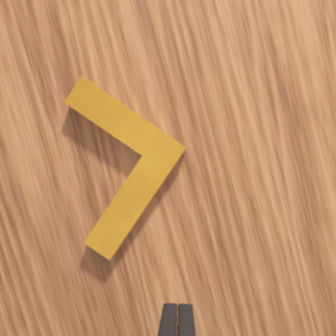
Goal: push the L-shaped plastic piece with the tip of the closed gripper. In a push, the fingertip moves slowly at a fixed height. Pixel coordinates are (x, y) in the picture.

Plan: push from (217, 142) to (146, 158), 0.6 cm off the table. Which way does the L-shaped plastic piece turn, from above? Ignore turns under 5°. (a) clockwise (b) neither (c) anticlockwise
b
